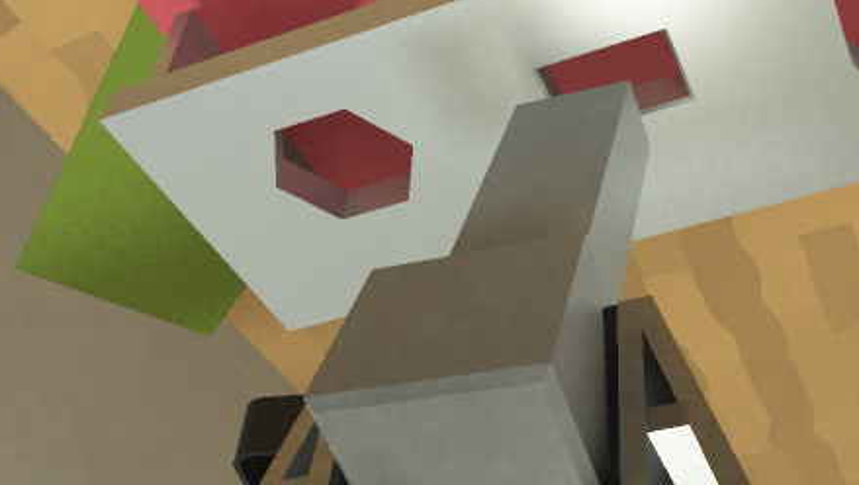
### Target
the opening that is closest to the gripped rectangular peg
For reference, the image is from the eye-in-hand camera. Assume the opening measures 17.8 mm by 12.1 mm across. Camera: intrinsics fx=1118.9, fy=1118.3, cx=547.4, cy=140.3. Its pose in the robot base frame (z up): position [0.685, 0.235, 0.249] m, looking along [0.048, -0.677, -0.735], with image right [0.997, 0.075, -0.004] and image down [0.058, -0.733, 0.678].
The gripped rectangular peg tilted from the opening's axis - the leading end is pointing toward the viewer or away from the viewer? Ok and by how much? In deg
14 deg away
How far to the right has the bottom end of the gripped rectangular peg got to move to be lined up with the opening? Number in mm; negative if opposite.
4.2
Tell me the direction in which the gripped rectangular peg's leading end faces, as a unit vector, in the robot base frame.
[0.19, -0.21, -0.96]
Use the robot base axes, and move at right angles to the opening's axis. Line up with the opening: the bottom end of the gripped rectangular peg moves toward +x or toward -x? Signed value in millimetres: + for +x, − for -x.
4.0
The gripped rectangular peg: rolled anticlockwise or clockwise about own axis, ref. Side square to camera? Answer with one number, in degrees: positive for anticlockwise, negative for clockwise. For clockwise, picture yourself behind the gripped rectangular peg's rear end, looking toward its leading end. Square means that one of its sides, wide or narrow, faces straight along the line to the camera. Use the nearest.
33
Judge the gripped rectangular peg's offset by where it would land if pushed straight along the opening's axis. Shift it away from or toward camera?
Toward
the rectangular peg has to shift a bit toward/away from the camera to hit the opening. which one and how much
toward, 1.6 mm
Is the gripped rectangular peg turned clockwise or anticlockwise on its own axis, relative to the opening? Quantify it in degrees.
2 deg clockwise
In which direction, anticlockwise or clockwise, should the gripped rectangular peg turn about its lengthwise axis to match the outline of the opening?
anticlockwise
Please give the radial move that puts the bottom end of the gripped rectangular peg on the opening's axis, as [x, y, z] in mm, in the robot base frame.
[4.0, 2.1, 0.0]
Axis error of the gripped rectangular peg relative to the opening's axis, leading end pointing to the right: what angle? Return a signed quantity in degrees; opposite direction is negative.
9
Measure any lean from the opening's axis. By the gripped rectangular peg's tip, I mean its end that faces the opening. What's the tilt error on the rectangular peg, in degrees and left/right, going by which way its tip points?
9° right
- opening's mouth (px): (614, 85)
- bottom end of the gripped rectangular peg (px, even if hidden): (584, 122)
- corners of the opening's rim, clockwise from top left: (536, 71), (663, 32), (691, 98), (569, 133)
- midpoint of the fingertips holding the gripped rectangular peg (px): (504, 364)
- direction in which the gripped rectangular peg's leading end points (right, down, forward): [0.18, -0.48, 0.86]
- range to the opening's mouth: 15.1 cm
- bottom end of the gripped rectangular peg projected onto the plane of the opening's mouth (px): (583, 95)
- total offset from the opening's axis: 4.5 mm
